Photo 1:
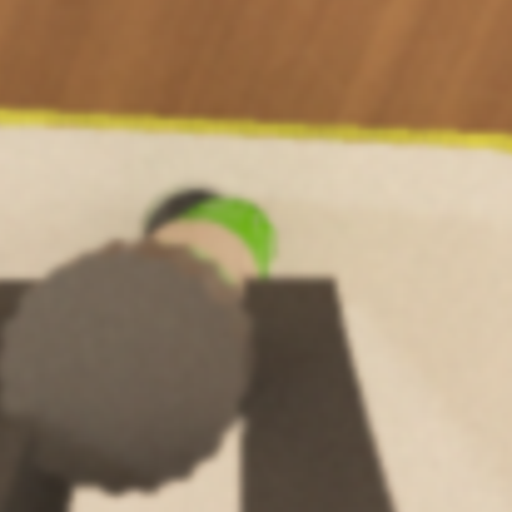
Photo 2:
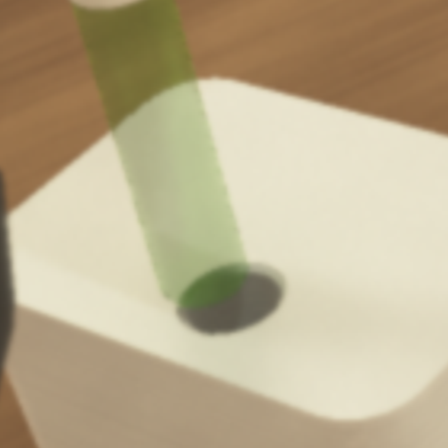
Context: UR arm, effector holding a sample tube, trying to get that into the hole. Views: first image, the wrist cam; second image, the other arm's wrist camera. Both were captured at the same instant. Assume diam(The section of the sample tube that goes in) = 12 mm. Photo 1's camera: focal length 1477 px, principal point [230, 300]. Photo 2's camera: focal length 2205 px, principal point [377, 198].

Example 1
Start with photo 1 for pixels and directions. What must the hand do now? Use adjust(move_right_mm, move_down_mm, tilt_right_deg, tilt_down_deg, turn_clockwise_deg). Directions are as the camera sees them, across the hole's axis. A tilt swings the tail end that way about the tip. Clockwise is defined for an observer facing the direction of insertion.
adjust(-4.1, -0.1, 3, 0, 0)
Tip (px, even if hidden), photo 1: [228, 243]
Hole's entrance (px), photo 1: [195, 241]
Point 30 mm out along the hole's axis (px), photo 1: [183, 263]
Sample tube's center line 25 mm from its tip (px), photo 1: [213, 262]
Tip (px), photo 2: [205, 281]
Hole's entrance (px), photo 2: [231, 297]
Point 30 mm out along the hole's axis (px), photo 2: [169, 112]
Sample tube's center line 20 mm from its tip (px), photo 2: [170, 161]
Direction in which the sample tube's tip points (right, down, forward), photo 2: [0.18, 0.79, 0.59]
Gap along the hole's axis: 1.5 mm
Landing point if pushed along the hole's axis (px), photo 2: [208, 290]
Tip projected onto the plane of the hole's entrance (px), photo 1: [229, 242]
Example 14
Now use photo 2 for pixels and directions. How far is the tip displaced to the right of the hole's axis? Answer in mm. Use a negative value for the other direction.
-2.6
